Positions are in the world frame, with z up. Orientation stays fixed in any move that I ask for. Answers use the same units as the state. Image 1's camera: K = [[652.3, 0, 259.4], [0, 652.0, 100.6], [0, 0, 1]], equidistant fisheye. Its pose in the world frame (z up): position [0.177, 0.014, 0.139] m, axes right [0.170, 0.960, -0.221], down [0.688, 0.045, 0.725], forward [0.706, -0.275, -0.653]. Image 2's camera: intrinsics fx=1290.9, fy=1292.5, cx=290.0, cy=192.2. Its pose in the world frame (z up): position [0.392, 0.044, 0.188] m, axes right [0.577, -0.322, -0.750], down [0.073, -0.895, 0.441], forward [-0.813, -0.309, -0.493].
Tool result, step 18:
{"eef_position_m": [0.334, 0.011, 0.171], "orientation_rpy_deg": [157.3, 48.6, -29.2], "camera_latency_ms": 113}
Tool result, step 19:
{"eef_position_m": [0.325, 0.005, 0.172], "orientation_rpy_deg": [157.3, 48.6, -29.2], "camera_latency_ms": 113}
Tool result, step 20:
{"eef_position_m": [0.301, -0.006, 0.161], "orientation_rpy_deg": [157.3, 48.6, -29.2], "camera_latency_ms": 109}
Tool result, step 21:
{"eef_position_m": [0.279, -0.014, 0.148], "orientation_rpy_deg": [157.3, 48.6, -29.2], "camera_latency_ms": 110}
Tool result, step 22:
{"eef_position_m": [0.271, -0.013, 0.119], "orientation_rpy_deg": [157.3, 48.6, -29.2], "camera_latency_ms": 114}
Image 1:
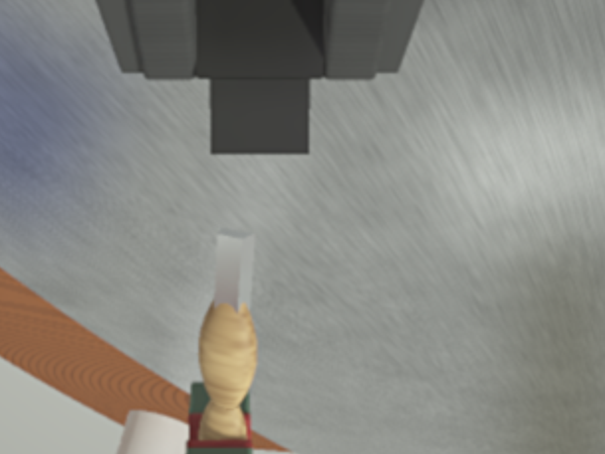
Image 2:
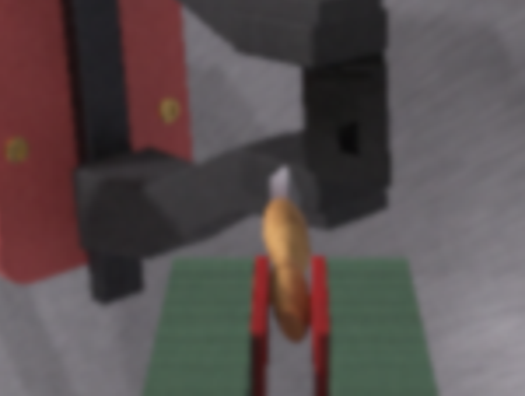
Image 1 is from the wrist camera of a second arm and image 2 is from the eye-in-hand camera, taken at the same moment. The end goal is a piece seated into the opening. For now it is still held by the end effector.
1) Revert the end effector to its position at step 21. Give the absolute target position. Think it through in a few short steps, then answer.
Now at [0.271, -0.013, 0.119]
Move by [0.008, -0.001, 0.029]
x: 0.271 + 0.008 = 0.279
y: -0.013 - 0.001 = -0.014
z: 0.119 + 0.029 = 0.148
Final answer: [0.279, -0.014, 0.148]

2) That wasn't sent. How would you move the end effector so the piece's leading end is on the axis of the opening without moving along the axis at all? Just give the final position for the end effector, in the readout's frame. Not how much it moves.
[0.277, -0.012, 0.111]
